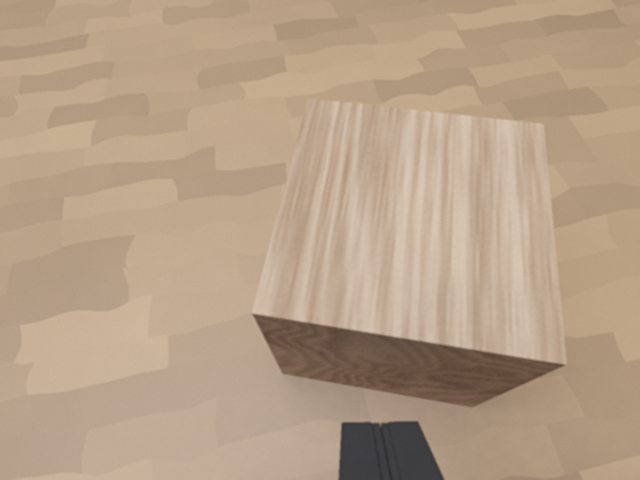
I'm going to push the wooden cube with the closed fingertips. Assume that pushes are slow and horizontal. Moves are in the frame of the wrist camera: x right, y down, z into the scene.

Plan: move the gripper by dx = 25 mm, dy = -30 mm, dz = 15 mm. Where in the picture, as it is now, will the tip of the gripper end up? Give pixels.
(473, 304)

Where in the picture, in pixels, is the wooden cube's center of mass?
(396, 264)

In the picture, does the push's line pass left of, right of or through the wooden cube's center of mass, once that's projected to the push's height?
Right of it

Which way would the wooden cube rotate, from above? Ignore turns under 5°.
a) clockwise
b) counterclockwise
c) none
b

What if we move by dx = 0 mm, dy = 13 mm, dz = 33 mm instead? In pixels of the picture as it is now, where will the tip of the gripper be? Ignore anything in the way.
(363, 442)

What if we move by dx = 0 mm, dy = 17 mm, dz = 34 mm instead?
(363, 458)

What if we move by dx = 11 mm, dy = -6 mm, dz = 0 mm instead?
(434, 431)
